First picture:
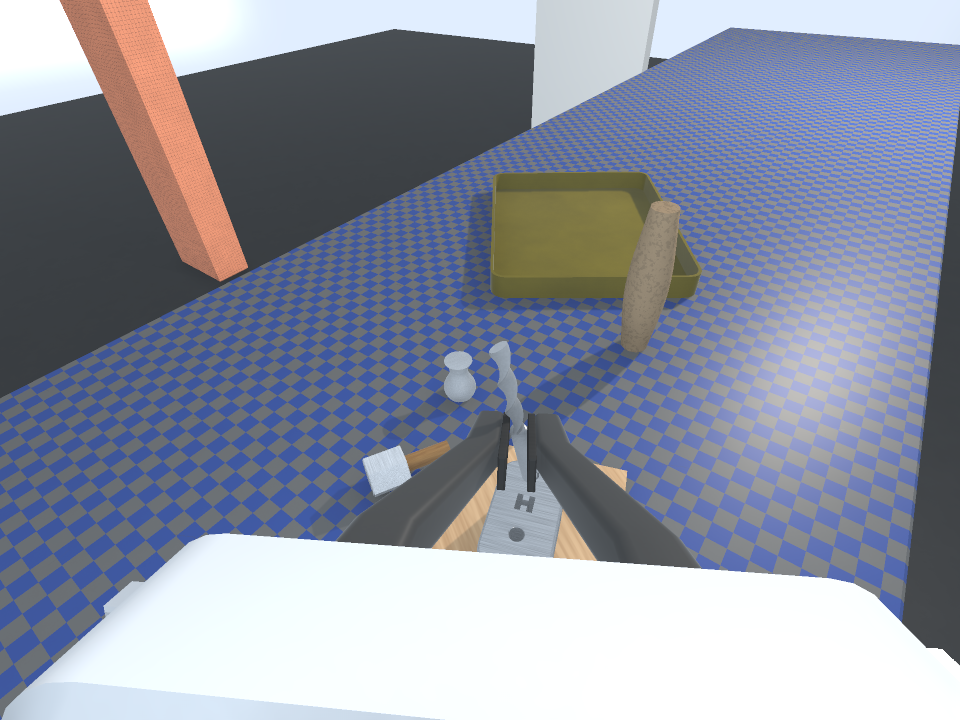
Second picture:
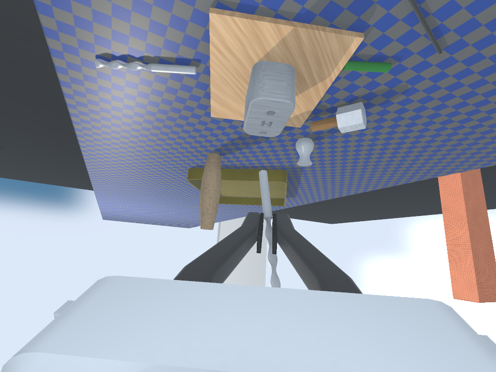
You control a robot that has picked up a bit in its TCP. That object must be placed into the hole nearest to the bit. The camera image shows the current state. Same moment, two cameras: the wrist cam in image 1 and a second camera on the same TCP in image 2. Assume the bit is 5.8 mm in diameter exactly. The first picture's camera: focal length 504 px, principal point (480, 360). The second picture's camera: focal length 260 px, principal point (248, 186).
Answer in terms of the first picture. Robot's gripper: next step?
Swing the bit's tail end 8° right and 10° away from the camera, pivoting on its leading end. Move the bit 4 mm left and 1 mm away from the camera. Then push it straight in.
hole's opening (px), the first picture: (516, 534)
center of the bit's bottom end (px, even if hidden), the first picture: (529, 476)
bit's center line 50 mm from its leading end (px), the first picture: (511, 402)
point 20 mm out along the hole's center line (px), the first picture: (517, 509)
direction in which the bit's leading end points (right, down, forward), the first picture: [0.18, 0.63, 0.76]
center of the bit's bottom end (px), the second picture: (262, 171)
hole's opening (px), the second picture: (271, 113)
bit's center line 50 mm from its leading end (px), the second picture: (270, 243)
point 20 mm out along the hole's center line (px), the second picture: (269, 138)
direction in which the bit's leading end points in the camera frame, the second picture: [-0.08, -0.91, 0.41]
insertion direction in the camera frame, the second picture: [0.06, -0.97, 0.25]
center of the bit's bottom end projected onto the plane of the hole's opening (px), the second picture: (265, 112)
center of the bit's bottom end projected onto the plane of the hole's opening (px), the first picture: (525, 537)
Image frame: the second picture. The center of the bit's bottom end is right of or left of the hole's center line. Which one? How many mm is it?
left, 4 mm
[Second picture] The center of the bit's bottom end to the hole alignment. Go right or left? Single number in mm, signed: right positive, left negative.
4
